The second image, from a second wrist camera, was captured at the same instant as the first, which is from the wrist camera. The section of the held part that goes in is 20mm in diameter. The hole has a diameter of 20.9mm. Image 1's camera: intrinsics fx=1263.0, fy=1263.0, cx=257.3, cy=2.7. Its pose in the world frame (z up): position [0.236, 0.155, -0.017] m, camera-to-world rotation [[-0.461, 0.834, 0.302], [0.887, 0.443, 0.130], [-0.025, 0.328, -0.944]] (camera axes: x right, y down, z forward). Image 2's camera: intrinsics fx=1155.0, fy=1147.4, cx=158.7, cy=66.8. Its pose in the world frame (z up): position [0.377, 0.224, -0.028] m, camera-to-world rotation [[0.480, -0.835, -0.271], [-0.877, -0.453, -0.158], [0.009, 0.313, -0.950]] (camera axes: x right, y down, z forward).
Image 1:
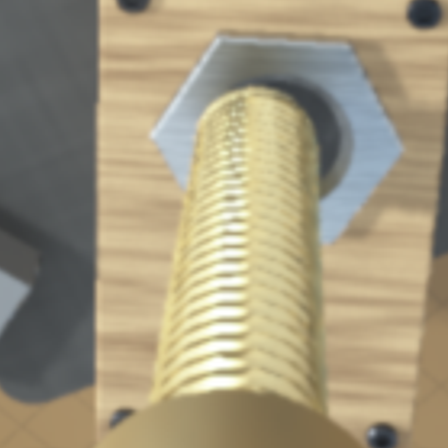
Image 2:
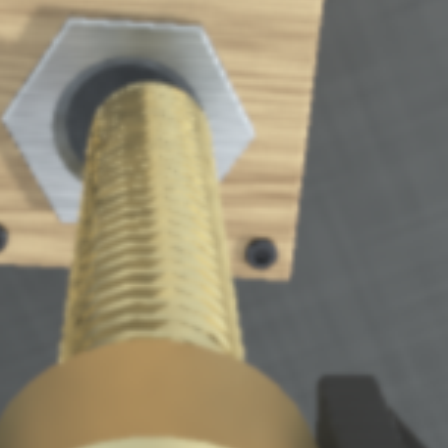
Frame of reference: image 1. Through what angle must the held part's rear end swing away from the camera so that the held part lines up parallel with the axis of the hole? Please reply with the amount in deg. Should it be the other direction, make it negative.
0
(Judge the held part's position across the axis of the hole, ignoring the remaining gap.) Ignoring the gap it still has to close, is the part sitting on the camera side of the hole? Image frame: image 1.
Yes
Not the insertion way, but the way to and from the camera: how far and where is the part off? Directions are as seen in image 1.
0.9 mm too close to the camera
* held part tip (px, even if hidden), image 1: (255, 141)
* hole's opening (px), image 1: (277, 144)
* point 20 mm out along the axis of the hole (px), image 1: (275, 203)
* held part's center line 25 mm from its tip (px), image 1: (250, 217)
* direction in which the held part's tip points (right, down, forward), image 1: [0.03, -0.33, 0.94]
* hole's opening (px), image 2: (128, 128)
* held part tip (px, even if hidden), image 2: (150, 137)
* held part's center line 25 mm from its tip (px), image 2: (150, 203)
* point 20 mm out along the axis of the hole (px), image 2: (126, 178)
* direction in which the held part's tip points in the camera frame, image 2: [-0.01, -0.31, 0.95]
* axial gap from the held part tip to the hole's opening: 1.1 mm
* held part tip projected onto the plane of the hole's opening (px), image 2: (150, 135)
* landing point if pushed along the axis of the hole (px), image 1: (255, 138)
